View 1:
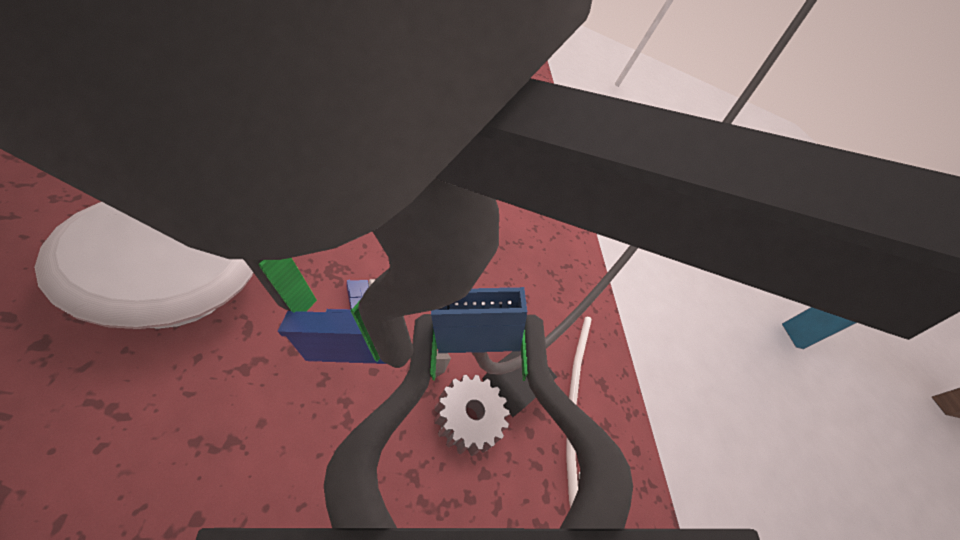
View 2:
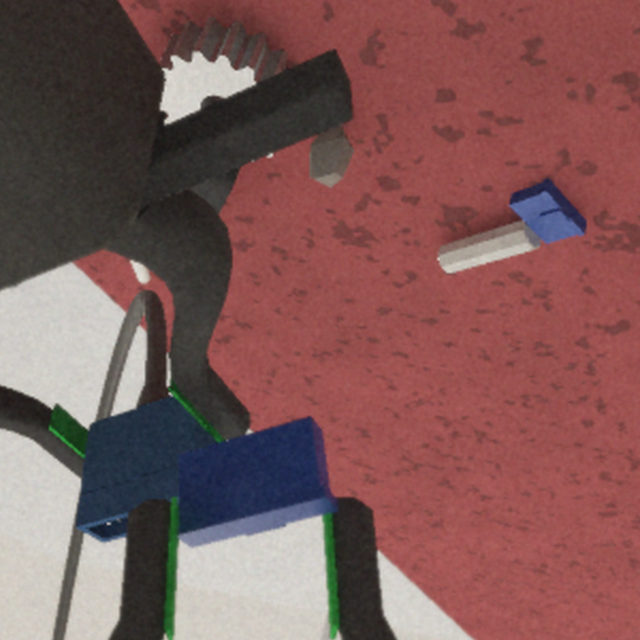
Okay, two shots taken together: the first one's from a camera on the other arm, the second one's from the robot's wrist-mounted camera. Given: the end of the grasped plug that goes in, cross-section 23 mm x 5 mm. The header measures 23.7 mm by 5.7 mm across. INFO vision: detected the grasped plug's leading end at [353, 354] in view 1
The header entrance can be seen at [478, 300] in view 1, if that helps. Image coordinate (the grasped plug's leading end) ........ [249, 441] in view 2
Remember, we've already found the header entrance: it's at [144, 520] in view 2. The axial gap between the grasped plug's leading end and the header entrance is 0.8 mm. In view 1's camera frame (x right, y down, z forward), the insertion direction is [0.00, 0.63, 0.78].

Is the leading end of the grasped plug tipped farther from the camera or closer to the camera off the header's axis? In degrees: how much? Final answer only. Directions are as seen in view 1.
closer, 3 degrees
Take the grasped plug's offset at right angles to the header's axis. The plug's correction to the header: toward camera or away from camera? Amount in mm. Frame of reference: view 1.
Away from camera, 6.8 mm.
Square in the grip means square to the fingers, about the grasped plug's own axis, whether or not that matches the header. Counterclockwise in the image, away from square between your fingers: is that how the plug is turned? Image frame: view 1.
Yes
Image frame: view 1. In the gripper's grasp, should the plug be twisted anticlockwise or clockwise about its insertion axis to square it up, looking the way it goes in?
Clockwise
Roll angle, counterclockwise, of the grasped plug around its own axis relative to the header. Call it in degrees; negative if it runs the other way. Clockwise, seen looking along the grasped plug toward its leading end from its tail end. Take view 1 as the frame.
-5
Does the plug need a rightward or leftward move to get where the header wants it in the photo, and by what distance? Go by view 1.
Rightward, 35.0 mm
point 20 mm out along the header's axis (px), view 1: [478, 253]
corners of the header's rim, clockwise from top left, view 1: [437, 293], [519, 291], [521, 307], [436, 310]
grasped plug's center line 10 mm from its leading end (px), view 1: [341, 332]
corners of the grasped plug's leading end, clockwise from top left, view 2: [178, 453], [311, 414], [322, 428], [193, 465]
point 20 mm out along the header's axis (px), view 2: [136, 624]
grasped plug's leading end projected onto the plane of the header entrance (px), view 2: [249, 436]
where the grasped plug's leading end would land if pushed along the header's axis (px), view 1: [354, 355]
